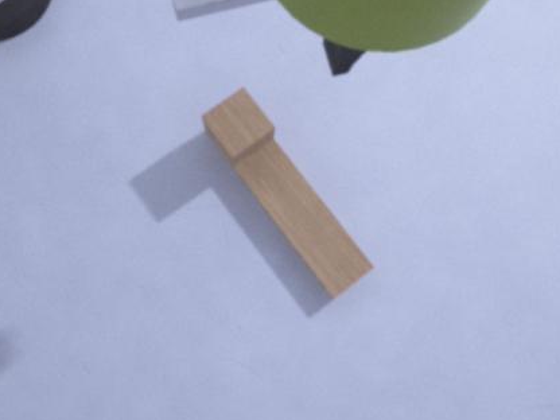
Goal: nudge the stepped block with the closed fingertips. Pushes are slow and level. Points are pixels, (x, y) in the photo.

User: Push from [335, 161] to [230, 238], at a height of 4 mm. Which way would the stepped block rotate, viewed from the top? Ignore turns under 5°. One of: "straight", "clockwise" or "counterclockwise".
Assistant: clockwise
